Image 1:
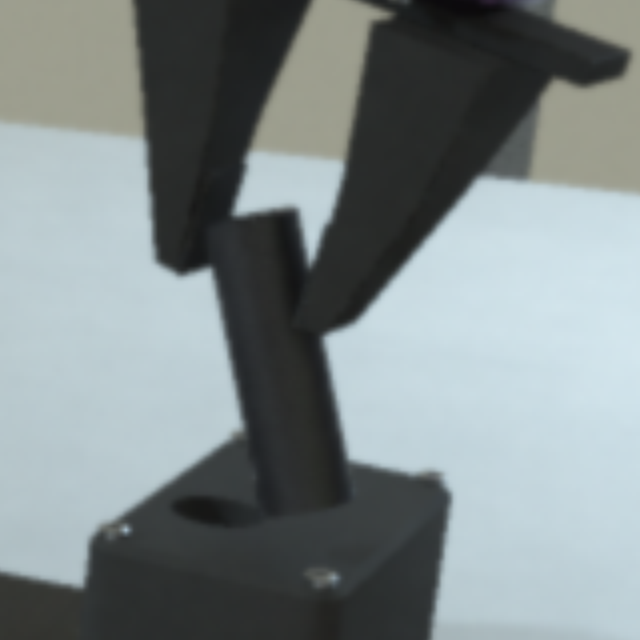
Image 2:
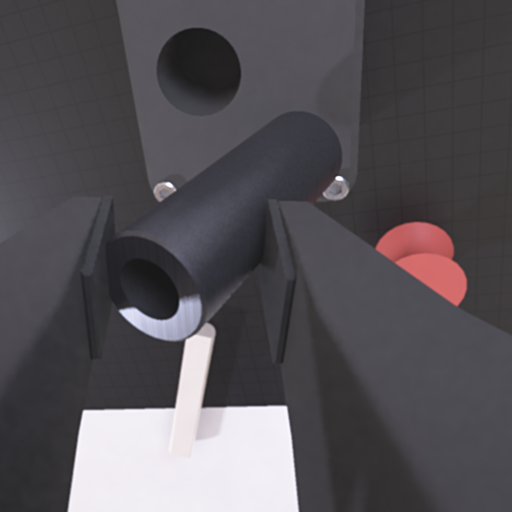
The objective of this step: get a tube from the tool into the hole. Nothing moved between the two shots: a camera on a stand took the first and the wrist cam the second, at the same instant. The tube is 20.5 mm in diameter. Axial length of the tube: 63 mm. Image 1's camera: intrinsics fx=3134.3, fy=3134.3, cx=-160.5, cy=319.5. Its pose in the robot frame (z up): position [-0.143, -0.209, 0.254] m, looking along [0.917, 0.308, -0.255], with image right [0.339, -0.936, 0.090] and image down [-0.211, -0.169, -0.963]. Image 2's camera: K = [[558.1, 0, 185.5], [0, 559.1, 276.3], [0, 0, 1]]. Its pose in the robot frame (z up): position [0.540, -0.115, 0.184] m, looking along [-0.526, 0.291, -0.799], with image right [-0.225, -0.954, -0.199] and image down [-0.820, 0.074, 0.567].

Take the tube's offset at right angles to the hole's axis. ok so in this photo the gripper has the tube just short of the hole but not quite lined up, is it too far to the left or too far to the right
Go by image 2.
too far to the right
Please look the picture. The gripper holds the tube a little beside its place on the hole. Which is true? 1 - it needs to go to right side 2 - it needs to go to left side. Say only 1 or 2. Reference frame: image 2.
2
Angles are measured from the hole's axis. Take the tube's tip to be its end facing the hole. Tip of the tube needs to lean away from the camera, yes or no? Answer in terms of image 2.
Yes
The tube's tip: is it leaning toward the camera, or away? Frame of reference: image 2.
toward
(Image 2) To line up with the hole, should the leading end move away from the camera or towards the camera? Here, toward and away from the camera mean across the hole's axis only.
towards
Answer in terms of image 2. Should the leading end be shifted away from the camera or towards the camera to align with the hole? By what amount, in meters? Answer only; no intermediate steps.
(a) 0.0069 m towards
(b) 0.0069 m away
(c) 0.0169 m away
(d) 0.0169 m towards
a
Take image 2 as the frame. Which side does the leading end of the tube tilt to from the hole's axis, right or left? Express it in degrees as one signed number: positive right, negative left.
19
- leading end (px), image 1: (308, 505)
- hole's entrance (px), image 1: (217, 511)
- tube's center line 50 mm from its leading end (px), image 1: (261, 273)
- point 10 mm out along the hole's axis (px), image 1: (223, 468)
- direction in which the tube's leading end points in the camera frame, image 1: [0.20, 0.98, 0.07]
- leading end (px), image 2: (299, 154)
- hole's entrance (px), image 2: (198, 73)
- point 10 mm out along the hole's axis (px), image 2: (190, 85)
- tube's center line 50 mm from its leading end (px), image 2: (190, 253)
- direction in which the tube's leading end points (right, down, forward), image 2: [0.52, -0.50, 0.69]
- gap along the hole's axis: 0.0114 m
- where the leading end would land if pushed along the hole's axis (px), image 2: (301, 136)
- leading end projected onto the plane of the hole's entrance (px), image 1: (301, 556)
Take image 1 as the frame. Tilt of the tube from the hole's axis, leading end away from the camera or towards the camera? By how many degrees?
towards, 8°
